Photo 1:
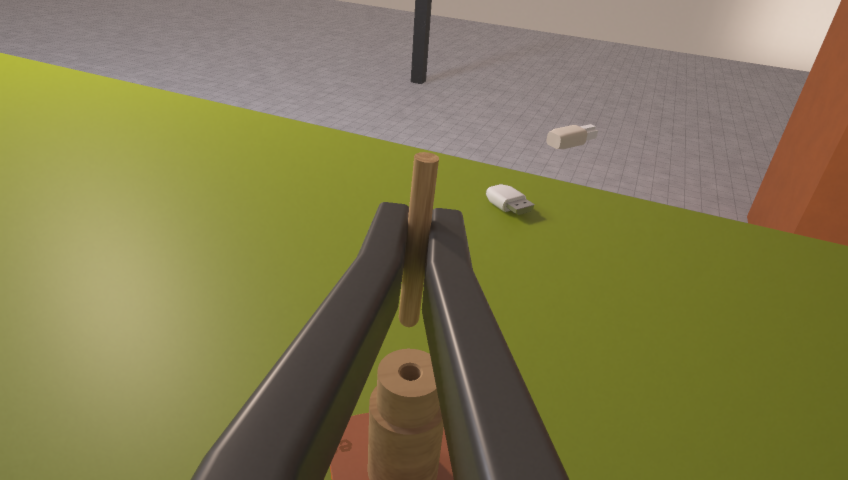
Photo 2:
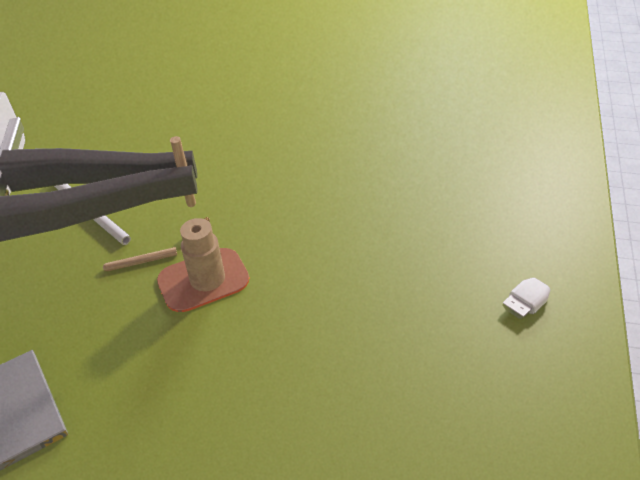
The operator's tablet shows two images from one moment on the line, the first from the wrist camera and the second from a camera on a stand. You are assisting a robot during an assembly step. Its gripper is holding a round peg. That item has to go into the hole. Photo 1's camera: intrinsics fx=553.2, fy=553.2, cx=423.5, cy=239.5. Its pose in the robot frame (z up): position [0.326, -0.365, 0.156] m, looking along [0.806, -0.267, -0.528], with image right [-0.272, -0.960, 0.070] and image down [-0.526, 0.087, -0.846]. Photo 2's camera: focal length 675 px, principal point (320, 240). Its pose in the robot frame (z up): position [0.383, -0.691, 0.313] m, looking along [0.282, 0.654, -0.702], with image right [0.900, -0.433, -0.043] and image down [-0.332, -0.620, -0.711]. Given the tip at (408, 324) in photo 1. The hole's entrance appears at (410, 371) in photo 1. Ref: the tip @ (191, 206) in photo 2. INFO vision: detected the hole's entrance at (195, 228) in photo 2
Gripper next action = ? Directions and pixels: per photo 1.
Shift the round peg 2 mm right and 1 mm closer to the camera. Then slide it straight in.
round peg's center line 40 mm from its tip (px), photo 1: (423, 187)
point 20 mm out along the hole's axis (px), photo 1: (415, 315)
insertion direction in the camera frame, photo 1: [-0.07, 0.85, 0.53]
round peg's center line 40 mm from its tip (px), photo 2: (177, 150)
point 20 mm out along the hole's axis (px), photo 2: (189, 203)
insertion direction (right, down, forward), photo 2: [0.04, 0.71, 0.70]
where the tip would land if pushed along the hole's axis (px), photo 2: (196, 226)
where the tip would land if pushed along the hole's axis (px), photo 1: (404, 369)

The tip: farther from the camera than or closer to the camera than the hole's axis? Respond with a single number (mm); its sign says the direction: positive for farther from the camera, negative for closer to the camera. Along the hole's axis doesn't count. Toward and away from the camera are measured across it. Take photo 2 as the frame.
1

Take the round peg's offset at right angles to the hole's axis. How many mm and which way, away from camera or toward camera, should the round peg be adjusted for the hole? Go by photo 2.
1 mm toward the camera.
